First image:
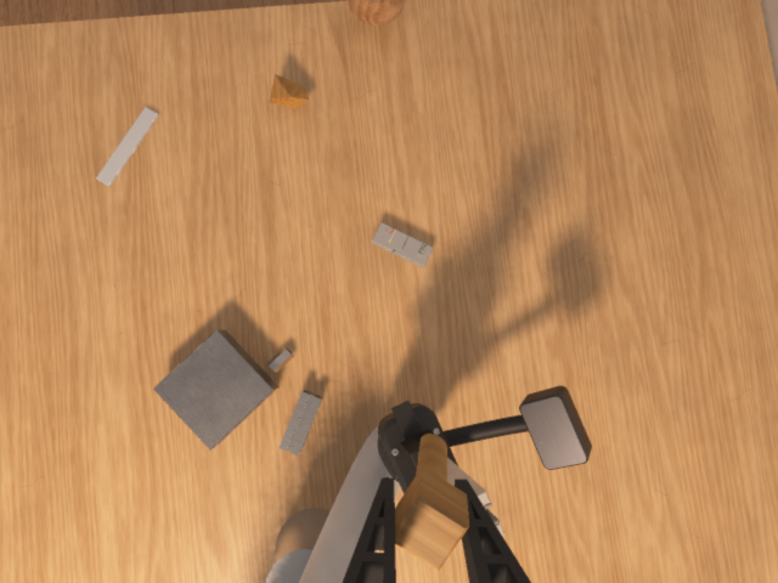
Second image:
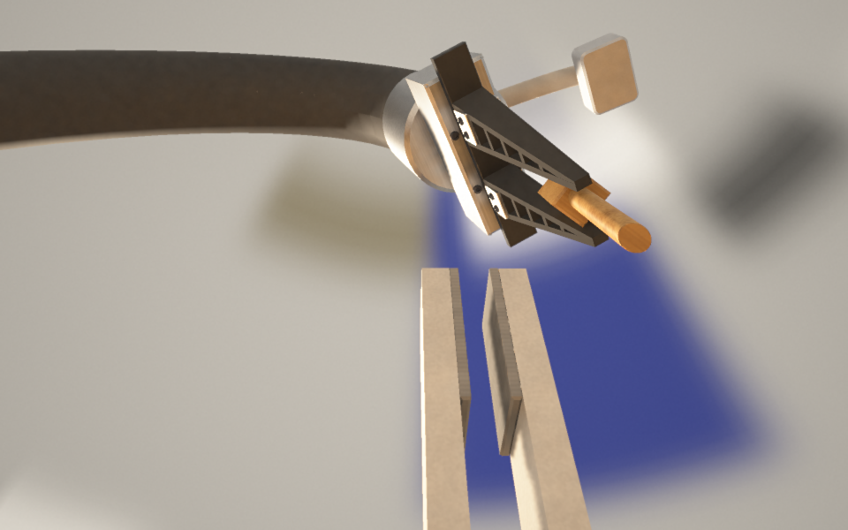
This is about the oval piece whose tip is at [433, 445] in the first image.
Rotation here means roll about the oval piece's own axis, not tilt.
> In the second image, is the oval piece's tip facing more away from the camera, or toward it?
Toward

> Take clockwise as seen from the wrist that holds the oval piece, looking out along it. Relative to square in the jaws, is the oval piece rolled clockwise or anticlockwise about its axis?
Clockwise
